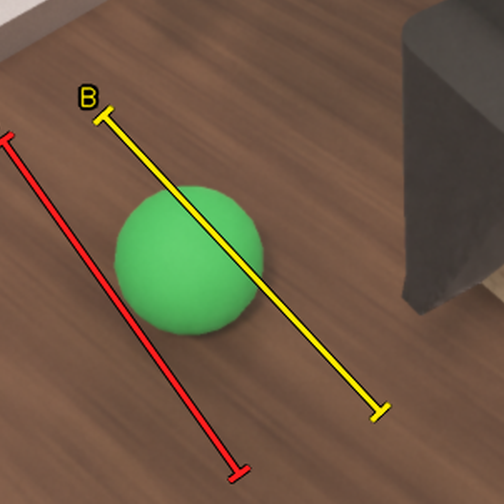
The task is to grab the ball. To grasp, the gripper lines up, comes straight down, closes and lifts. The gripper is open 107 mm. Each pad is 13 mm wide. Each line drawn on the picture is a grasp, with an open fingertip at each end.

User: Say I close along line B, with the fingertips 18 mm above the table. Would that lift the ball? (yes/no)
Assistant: yes
